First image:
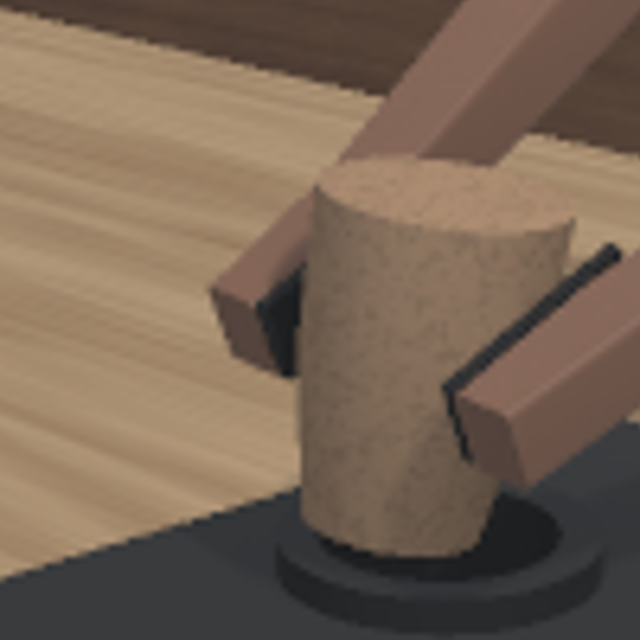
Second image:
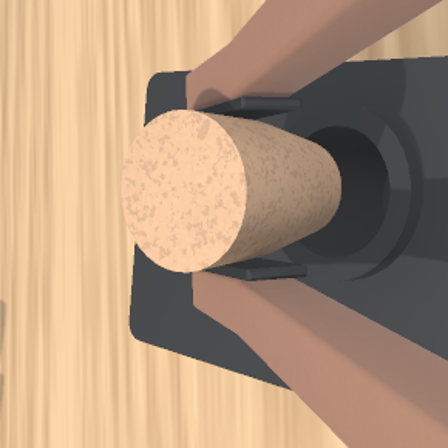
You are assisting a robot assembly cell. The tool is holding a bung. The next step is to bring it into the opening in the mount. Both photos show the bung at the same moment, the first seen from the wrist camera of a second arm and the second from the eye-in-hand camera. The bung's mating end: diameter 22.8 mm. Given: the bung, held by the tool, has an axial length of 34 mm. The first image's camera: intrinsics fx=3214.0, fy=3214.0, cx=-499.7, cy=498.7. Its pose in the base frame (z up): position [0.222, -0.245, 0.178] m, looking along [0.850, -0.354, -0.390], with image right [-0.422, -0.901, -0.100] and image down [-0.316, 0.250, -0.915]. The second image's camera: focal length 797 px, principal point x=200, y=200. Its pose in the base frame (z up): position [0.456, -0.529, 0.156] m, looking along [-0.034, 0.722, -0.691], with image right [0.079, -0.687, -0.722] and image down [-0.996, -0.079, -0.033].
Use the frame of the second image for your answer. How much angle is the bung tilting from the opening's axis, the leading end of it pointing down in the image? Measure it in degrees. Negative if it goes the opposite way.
-3
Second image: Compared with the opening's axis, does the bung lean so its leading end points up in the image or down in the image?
Up
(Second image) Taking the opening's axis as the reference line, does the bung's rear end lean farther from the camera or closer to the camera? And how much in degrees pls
Closer, 8 deg
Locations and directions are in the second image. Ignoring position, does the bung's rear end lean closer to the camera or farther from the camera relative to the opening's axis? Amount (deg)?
Closer, 8 deg
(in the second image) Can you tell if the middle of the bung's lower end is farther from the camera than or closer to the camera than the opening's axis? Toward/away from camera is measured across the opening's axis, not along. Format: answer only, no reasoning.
Farther
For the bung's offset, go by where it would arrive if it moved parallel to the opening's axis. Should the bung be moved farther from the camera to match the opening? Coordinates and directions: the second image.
No
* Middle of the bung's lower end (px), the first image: x=389, y=522
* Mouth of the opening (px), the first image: x=437, y=531
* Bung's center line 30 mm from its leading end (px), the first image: x=438, y=232
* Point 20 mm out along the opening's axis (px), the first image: x=440, y=344
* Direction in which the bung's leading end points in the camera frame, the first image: [-0.05, 0.92, 0.38]
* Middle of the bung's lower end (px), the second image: x=299, y=187
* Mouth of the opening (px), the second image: x=332, y=191
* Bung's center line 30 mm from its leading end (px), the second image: x=196, y=190
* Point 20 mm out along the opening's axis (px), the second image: x=257, y=186
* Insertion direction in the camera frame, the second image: [0.72, 0.03, 0.69]
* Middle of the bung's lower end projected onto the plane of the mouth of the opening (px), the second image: x=307, y=188
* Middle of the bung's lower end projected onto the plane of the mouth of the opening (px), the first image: x=389, y=545
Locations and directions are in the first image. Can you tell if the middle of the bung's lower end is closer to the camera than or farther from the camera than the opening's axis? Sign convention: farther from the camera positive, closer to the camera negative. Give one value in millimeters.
-3
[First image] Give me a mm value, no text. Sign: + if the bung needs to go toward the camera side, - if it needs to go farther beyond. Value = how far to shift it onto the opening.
-3
